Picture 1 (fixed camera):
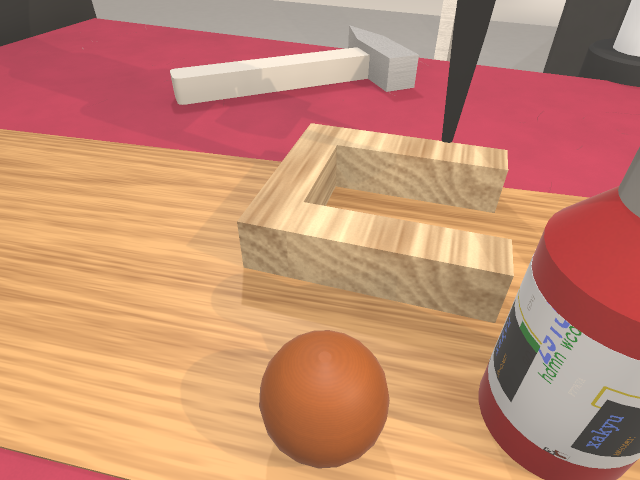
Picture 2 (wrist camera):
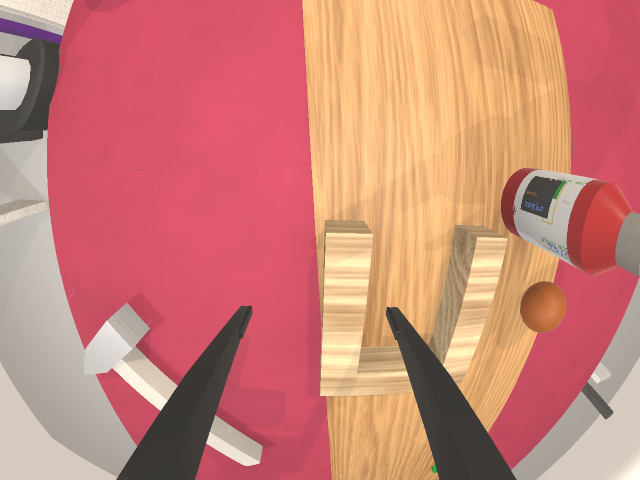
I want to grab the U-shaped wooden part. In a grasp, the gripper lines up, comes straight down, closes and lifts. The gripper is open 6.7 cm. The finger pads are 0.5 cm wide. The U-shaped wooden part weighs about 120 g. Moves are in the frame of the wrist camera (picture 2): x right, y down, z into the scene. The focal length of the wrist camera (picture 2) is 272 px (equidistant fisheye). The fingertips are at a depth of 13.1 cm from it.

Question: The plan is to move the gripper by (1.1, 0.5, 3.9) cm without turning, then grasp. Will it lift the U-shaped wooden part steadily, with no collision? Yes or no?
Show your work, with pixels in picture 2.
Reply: Open fingertips: (283, 302) and (387, 302)
Their height above the table: 1.0 cm
Way in: clear.
The fingers overlap it by 1.9 cm from their tips.
Width at the pads: 2.3 cm
Once gripped, the pads press on it head-on.
Weight: about 120 g
Center of mass: (403, 329), 4.7 cm horizontally from the middle of where it's gripped
The pads can hold that.
Answer: Yes
